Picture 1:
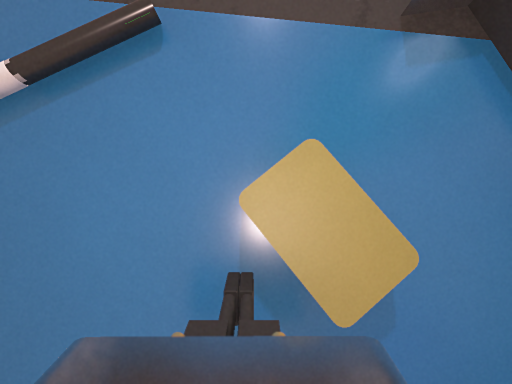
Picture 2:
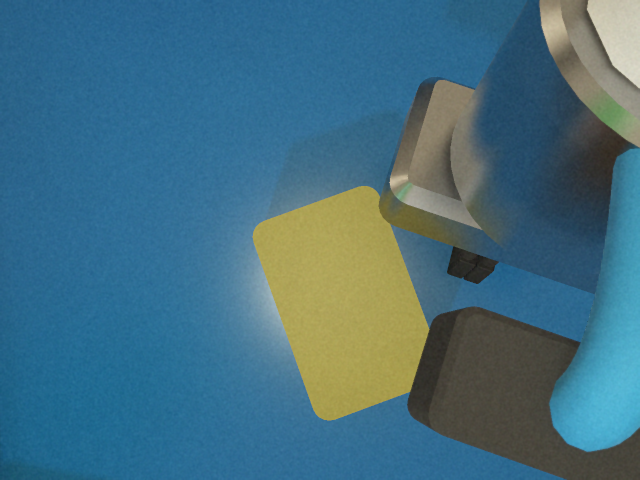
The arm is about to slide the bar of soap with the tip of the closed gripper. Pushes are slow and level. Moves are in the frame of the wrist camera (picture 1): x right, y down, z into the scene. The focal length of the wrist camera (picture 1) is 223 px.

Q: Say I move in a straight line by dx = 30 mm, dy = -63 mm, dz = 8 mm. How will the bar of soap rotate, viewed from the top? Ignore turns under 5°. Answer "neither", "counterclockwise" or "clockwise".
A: clockwise

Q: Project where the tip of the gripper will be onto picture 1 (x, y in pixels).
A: (289, 182)

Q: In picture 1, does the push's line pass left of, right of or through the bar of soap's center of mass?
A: Left of it

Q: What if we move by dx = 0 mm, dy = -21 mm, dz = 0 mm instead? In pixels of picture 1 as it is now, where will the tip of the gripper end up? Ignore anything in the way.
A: (240, 251)

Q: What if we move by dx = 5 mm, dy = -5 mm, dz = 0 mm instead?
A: (248, 279)

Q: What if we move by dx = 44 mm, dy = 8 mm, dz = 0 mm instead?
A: (314, 300)

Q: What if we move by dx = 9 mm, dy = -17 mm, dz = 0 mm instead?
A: (255, 259)

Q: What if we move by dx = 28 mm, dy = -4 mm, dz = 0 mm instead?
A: (287, 280)
